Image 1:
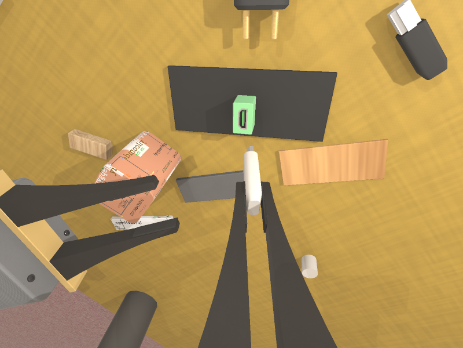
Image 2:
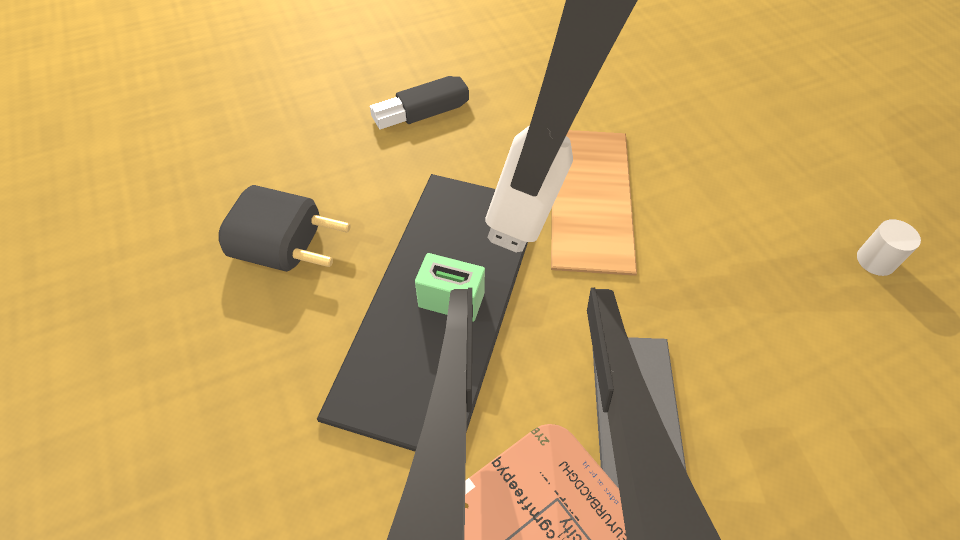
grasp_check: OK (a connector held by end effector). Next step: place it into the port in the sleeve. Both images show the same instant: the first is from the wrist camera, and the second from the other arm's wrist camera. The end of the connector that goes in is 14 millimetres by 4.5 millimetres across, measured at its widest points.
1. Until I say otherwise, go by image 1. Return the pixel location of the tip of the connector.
[249, 153]
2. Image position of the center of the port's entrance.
[242, 119]
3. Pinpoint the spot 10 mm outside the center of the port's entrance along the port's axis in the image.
[240, 124]
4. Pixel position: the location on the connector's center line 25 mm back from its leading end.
[251, 177]
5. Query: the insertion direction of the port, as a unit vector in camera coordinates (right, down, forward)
[0.18, -0.54, 0.82]
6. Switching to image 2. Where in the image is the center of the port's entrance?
[450, 274]
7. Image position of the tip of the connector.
[505, 243]
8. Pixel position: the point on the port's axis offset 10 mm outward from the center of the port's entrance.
[449, 259]
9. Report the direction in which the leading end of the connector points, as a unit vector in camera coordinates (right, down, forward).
[-0.24, 0.64, 0.73]
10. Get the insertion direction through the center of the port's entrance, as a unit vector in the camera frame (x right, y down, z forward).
[-0.01, 0.56, 0.83]
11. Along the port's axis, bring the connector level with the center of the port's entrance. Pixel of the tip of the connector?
[503, 269]
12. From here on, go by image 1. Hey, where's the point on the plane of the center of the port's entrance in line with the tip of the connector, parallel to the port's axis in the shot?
[252, 143]
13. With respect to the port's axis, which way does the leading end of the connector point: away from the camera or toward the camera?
toward
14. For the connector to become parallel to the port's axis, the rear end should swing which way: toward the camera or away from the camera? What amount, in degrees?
8° toward
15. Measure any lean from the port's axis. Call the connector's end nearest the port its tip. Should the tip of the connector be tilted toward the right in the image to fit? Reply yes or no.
yes
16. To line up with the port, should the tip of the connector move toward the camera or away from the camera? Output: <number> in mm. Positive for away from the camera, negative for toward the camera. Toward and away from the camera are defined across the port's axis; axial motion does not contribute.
-17
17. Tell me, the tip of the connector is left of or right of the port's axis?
right
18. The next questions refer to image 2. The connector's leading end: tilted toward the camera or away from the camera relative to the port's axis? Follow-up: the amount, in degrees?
7° toward
